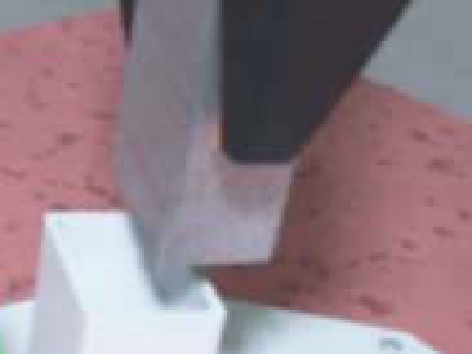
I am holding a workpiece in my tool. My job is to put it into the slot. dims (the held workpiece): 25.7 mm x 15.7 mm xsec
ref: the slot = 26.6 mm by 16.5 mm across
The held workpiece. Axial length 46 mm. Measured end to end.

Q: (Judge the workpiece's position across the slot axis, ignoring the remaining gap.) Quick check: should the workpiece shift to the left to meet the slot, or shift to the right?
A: It should shift to the left.
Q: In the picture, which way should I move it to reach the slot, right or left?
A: left
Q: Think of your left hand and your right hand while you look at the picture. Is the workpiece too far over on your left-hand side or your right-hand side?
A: It's too far over on the right-hand side.
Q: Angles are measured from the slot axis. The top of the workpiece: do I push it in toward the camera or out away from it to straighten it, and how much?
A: Out away from the camera, 7 degrees
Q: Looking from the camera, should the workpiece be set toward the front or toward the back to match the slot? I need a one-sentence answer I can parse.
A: It should be set toward the front.
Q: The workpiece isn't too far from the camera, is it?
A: Yes, it is.
